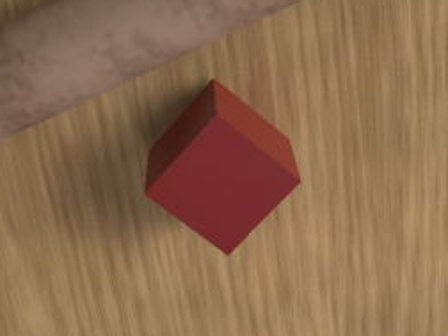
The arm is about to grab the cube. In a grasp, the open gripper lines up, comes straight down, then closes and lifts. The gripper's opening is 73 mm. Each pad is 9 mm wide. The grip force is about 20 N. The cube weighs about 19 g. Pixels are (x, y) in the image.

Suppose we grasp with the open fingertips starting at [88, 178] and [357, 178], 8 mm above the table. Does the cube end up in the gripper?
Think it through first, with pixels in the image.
Way in: clear.
The fingers overlap it by 20 mm from their tips.
Width at the pads: 37 mm
Once gripped, the pads press on it about 10° from head-on.
Weight: about 19 g
Center of mass: [220, 165], 7 mm horizontally from the middle of where it's gripped
The pads can hold that.
Answer: Yes
